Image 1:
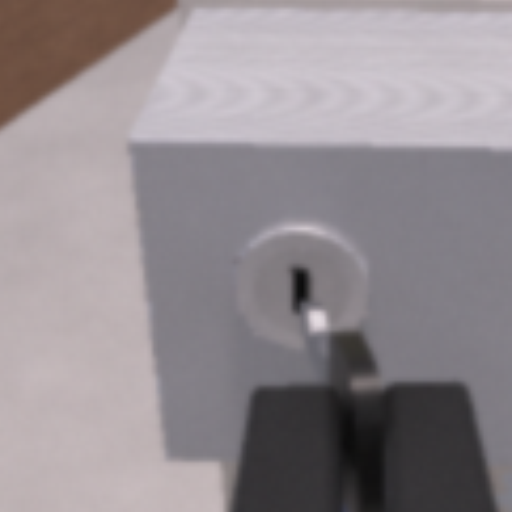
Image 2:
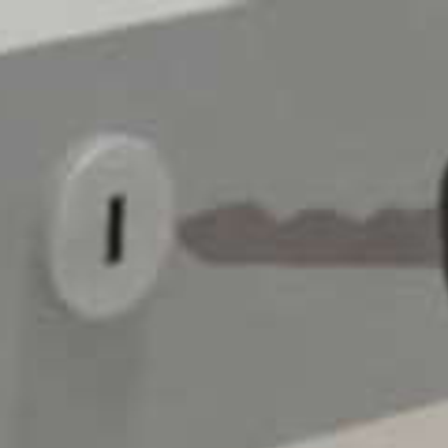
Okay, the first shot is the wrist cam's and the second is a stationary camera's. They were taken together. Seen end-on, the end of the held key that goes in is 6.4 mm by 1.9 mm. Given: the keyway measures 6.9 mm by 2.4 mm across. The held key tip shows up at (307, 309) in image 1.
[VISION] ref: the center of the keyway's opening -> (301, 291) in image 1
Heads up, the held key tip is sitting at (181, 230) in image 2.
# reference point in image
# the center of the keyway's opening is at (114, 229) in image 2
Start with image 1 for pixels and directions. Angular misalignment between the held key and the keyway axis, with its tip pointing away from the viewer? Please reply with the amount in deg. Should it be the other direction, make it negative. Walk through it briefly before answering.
Tip at (307, 309)
30 mm back along its center line: (344, 399)
If it were straight, that would be at (280, 439)
The difference has a component of 46.7 px toward the viewer
At about 7.73 px/mm, that's 46.7 / 7.73 = 6.0 mm
Its back end leans asin(6.0 / 30) = 12° that way, so its tip points away from the viewer
=> 12

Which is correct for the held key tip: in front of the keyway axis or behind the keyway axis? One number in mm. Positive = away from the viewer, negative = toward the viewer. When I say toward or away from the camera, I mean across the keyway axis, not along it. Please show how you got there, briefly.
Image 1: tip at (307, 309), keyway at (301, 291)
Image 2: tip at (181, 230), keyway at (114, 229)
Let g be the gap along the axis, d the offset away from image 1's camera, and s the offset to the right in image 1
s ≈ 1.2 mm
In image 1 it looks 2.1 mm out along the axis: 0.47 g + 0.88 d - 0.01 s = 2.1
In image 2 it looks 6.2 mm out along the axis: 0.76 g + 0.07 d + 0.64 s = 6.2
Solving: g = 7.3 mm, d = -1.5 mm
=> -1.5

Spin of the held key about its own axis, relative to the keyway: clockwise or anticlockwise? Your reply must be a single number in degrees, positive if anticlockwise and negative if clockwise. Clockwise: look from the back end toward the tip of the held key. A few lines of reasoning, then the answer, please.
Across its tip, its midline runs from (299, 310) to (314, 309)
Matched to the keyway, that would run from (299, 310) to (314, 309)
So it's rolled about 0°
=> 0

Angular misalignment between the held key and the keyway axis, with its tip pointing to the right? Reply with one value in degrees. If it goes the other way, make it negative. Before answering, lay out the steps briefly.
Tip at (307, 309)
30 mm back along its center line: (344, 399)
If it were straight, that would be at (280, 439)
The difference has a component of 53.8 px to the right
At about 9.33 px/mm, that's 53.8 / 9.33 = 5.8 mm
Its back end leans asin(5.8 / 30) = 11° that way, so its tip points to the left
=> -11
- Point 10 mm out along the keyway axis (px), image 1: (293, 328)
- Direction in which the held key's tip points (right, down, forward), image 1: [-0.23, -0.40, 0.88]
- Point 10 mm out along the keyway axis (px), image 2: (191, 250)
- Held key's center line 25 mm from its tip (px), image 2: (413, 232)
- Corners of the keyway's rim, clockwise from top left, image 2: (108, 197), (124, 193), (121, 262), (104, 266)
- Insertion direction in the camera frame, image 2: [-0.70, -0.29, 0.66]
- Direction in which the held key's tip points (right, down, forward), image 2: [-0.84, -0.07, 0.54]
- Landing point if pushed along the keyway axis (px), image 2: (126, 215)
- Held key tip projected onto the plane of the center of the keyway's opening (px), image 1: (312, 283)

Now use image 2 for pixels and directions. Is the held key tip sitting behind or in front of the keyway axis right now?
Behind
